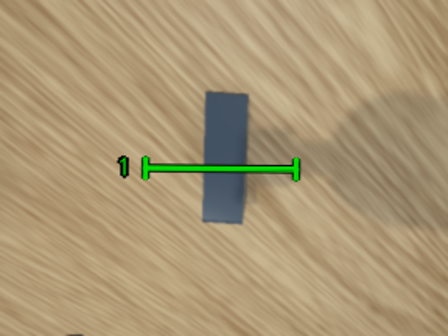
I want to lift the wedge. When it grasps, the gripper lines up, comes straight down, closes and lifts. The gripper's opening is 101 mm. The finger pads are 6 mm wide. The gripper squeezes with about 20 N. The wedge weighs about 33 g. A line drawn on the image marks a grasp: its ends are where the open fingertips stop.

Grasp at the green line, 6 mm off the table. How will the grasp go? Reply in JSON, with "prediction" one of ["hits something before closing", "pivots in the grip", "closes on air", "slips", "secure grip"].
{"prediction": "secure grip"}
